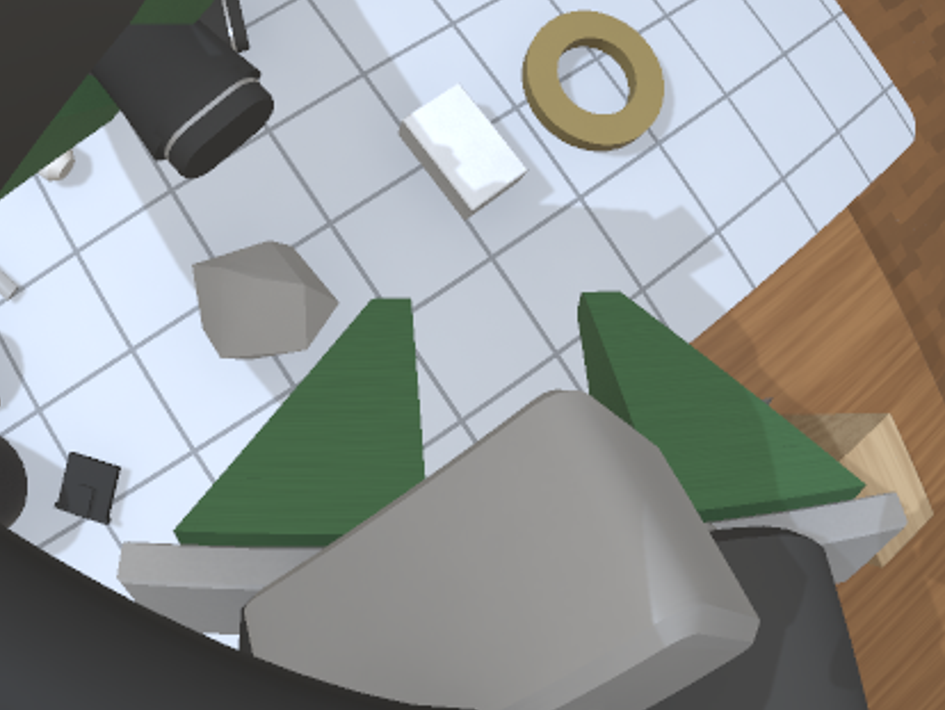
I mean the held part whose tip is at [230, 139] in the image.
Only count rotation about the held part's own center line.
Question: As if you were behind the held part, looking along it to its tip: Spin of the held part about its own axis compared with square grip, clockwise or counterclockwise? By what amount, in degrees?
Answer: Counterclockwise, 25.2 degrees
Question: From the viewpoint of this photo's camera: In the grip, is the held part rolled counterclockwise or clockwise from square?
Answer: Clockwise
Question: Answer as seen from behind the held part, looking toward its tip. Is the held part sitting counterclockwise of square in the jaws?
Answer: Yes
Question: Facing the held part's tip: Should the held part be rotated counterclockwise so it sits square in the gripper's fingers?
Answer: Yes
